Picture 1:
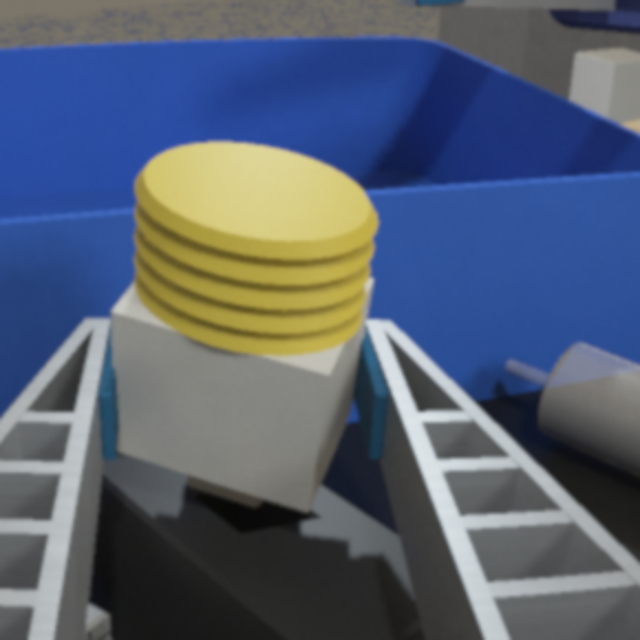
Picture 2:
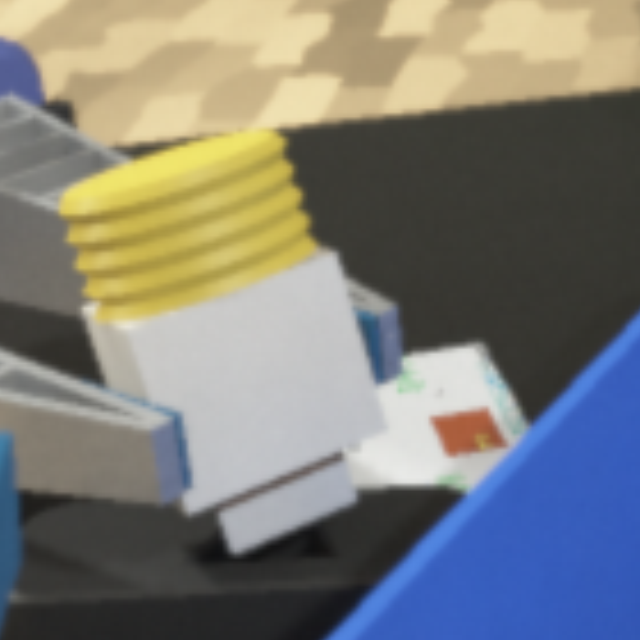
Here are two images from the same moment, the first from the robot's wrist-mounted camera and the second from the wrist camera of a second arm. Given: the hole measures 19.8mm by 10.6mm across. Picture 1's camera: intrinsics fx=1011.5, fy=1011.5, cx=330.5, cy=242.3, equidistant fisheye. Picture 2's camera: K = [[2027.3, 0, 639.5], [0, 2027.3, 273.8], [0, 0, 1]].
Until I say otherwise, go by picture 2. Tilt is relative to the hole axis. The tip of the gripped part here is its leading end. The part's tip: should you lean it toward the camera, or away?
away
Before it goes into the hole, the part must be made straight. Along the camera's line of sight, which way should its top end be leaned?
Toward the camera
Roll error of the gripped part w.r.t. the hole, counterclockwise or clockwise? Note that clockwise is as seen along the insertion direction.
Counterclockwise
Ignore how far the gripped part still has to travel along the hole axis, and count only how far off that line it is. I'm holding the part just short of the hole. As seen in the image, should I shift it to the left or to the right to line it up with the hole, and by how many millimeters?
To the left, 3 mm
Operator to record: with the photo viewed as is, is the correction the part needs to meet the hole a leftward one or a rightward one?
Leftward
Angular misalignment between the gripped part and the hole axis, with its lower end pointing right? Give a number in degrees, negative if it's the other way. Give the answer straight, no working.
9
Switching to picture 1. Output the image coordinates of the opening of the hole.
(244,498)
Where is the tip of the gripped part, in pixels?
(233,475)
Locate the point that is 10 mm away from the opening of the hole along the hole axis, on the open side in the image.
(245,445)
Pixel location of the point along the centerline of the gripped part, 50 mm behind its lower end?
(254,201)
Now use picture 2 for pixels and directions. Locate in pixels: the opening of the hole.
(266,539)
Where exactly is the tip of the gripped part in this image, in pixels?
(283,519)
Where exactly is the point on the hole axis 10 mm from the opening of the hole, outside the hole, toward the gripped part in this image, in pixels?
(257,474)
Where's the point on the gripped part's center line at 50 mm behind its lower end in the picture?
(173,176)
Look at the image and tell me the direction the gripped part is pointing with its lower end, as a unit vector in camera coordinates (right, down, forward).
[0.24, 0.93, 0.26]
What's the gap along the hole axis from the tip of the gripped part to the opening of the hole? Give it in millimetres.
3 mm
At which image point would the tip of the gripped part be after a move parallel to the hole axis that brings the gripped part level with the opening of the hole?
(286,537)
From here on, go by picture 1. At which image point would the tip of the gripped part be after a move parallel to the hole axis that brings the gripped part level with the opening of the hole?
(233,490)
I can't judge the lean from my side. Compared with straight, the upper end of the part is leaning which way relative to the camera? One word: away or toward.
toward
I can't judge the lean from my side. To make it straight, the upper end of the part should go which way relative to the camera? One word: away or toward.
away
